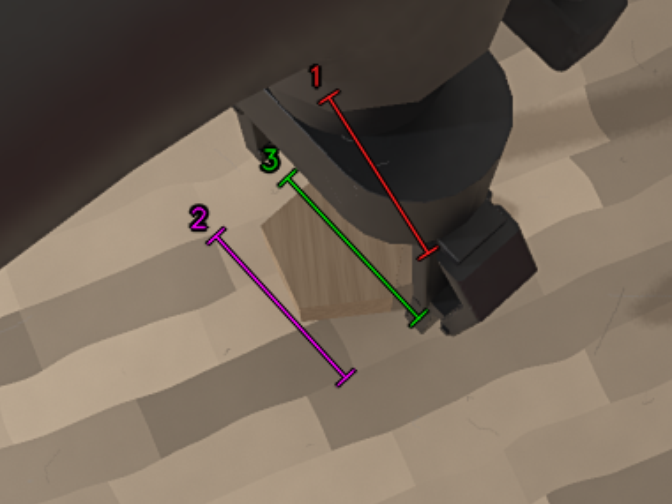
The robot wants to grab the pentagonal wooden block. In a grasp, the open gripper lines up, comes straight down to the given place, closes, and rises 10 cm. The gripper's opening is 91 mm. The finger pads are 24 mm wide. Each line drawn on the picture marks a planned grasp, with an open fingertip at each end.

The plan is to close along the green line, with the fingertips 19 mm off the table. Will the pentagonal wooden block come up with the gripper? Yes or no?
Yes
